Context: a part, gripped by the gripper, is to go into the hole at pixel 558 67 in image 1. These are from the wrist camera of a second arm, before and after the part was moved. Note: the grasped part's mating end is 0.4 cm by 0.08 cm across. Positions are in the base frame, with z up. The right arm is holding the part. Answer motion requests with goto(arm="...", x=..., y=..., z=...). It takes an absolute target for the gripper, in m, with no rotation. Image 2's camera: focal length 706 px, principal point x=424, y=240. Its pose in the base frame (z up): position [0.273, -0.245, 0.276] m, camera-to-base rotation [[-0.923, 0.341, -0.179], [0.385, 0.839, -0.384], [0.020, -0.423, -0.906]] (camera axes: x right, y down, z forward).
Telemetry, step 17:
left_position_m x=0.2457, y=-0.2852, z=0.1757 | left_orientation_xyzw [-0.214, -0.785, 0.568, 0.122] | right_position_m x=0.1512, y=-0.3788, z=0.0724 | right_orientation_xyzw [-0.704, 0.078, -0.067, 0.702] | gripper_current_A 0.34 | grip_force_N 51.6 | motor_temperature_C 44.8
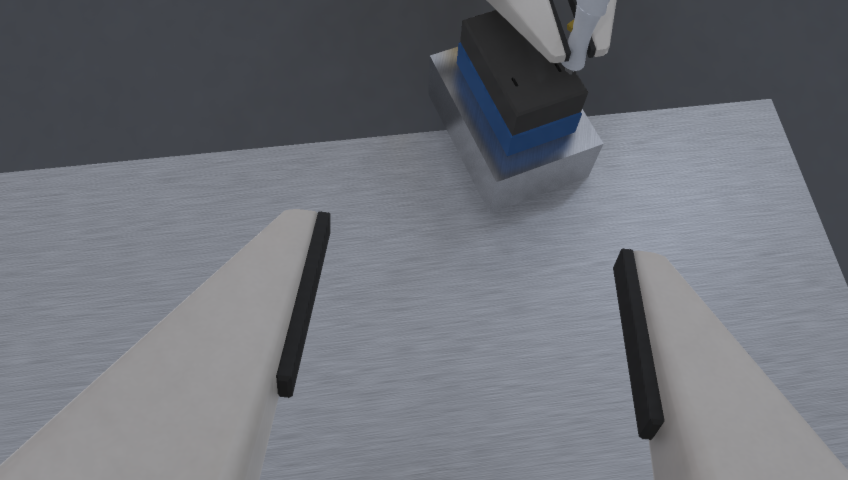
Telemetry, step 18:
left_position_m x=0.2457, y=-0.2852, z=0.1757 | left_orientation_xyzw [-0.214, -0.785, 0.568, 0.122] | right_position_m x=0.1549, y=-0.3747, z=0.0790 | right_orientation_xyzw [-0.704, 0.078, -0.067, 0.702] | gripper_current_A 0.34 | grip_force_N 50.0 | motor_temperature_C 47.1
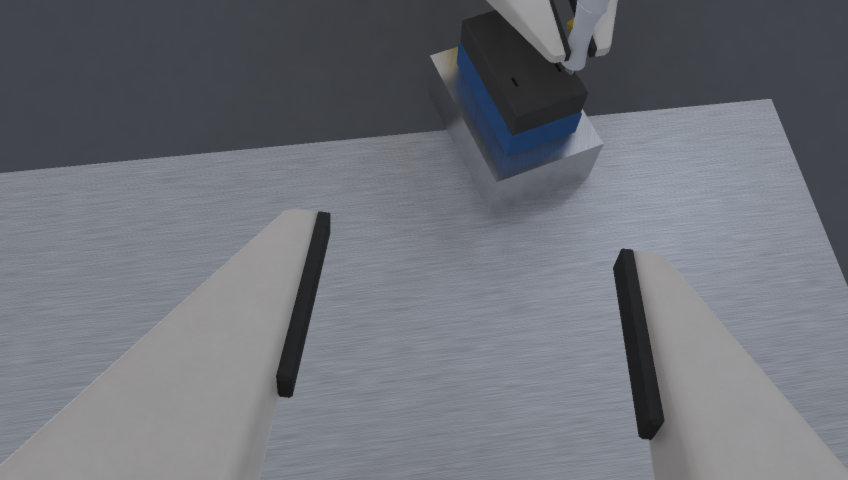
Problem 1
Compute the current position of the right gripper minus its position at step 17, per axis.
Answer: x=0.0037, y=0.0041, z=0.0066
